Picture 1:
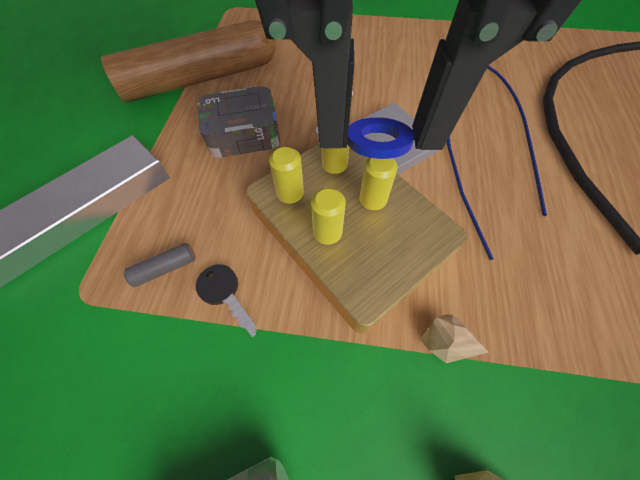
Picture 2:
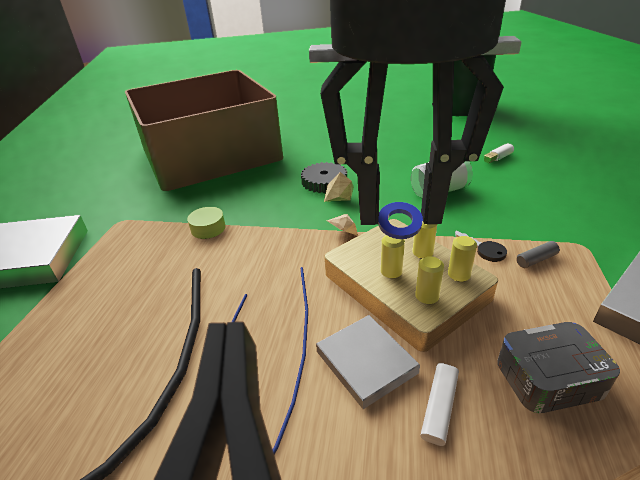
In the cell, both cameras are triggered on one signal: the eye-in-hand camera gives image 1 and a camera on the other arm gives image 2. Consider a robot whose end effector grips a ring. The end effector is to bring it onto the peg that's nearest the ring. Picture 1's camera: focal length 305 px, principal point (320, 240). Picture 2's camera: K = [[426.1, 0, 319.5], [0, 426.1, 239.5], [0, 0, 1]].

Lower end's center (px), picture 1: (378, 141)
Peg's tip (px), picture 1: (382, 162)
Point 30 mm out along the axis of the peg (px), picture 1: (395, 106)
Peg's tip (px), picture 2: (393, 238)
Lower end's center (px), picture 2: (399, 222)
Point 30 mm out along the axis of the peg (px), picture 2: (395, 198)
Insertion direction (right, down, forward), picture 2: [0.06, 0.80, 0.60]
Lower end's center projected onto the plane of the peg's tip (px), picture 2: (398, 238)
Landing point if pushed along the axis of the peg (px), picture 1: (374, 162)

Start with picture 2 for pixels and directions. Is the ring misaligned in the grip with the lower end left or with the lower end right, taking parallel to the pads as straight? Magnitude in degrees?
Hard to tell from this view: somewhere between 29° left and 7° right. A closer look or another angle would help.

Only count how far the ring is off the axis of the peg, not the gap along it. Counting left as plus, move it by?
3.4 mm

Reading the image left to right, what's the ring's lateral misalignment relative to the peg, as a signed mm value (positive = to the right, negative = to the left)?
+3.4 mm

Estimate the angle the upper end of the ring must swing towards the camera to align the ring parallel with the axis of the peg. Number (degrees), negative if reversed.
-15

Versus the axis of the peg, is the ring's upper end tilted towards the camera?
Yes
